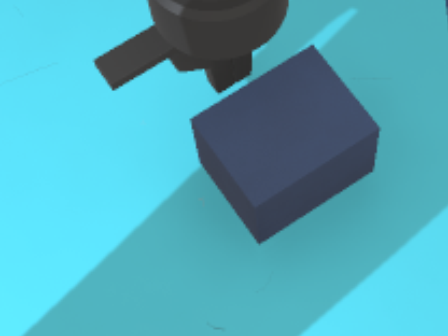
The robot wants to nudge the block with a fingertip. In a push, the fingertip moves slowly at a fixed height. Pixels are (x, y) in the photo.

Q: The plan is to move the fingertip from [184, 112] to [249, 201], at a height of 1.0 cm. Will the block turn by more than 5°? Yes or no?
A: Yes
